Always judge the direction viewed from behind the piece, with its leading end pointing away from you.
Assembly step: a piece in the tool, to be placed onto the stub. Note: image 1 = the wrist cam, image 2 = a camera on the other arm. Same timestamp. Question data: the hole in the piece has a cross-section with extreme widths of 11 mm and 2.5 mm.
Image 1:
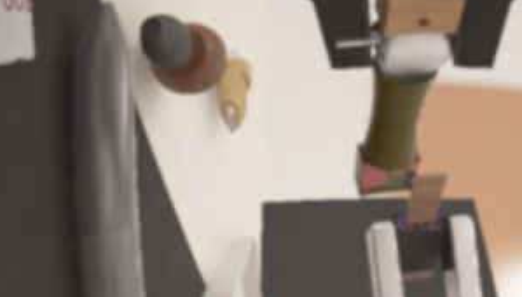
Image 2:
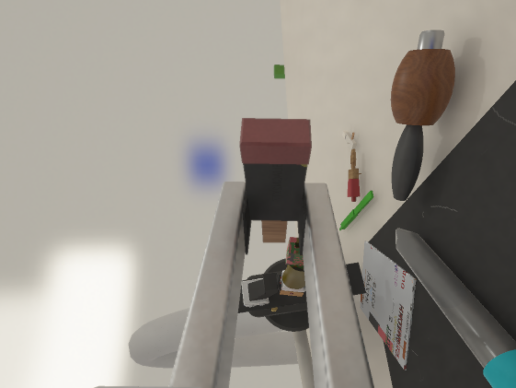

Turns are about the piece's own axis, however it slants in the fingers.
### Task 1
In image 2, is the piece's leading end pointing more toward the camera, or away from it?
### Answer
toward

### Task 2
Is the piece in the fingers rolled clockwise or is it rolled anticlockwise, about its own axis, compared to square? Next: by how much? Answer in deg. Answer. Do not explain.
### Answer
13.0 deg anticlockwise

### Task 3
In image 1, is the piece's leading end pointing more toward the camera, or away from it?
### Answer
away
